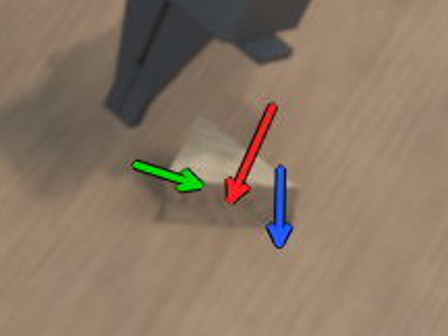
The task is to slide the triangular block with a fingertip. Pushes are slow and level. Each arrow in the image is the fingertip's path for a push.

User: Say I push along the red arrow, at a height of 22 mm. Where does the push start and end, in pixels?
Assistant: From (272, 107) to (231, 199)

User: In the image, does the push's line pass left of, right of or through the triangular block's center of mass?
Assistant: Right of it

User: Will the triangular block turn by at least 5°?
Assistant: Yes.
